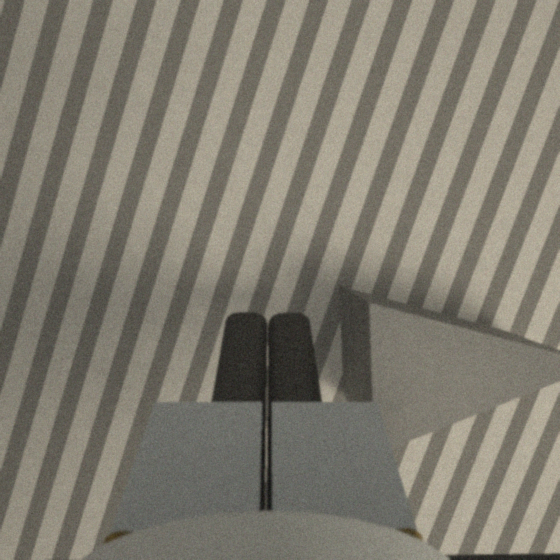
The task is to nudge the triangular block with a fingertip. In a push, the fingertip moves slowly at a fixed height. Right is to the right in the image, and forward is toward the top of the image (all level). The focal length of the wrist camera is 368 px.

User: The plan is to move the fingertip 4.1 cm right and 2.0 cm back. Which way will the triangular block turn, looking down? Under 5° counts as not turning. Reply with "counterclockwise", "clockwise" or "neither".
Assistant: counterclockwise
